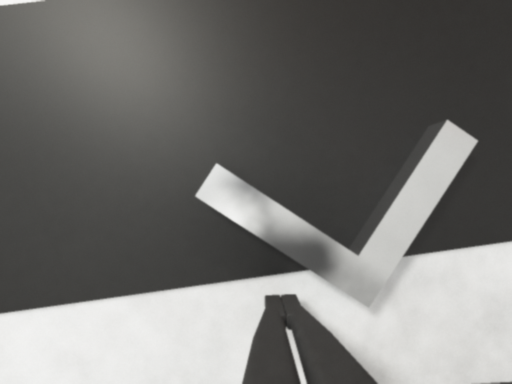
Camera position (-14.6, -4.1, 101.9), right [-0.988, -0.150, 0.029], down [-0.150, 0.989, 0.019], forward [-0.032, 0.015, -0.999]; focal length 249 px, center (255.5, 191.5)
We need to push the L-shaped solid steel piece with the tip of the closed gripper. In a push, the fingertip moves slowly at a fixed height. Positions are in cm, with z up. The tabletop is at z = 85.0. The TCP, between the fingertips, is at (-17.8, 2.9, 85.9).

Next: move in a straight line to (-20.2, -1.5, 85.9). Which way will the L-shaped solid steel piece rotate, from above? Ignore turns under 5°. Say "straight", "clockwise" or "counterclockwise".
straight
